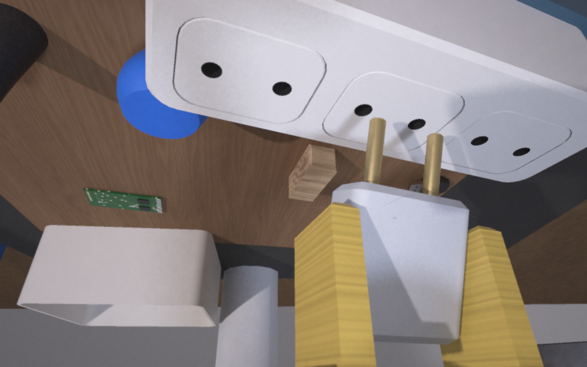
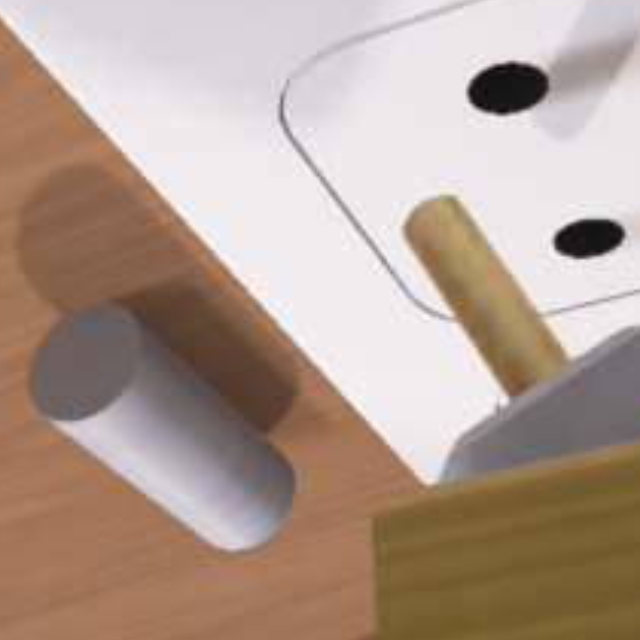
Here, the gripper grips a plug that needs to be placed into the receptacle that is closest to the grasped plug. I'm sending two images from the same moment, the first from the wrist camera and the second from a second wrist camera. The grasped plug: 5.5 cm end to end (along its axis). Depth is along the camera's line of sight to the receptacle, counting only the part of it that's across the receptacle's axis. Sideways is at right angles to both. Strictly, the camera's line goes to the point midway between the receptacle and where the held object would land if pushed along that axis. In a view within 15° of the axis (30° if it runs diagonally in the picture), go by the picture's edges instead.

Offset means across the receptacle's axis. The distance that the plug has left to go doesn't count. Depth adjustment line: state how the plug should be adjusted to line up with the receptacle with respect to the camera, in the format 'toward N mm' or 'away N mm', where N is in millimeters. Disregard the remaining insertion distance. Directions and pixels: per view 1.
away 4 mm
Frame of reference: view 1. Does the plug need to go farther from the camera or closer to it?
Farther from the camera, by 4 mm.
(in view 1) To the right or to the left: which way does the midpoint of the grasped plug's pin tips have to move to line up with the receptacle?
Left
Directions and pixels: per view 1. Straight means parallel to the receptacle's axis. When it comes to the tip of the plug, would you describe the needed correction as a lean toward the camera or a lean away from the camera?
Away
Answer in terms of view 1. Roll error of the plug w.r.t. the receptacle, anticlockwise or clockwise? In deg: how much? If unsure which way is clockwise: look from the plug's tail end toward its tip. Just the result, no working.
0 degrees
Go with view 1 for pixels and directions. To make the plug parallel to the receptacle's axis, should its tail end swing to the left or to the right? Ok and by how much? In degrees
Right, 16 degrees
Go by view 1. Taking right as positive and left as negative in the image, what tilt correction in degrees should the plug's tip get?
-16°
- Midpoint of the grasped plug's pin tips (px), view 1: [407, 127]
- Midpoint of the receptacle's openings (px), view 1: [390, 117]
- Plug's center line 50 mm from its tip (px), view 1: [388, 312]
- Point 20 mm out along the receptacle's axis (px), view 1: [401, 174]
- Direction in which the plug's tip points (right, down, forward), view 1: [0.14, -0.98, 0.13]
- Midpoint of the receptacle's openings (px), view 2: [550, 168]
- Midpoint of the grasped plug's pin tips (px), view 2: [478, 287]
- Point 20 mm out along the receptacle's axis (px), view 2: [582, 419]
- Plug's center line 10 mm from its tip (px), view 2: [548, 390]
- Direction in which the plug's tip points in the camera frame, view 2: [-0.37, -0.71, 0.60]
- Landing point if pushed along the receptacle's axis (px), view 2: [469, 191]
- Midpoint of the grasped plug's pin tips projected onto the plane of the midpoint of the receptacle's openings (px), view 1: [403, 104]
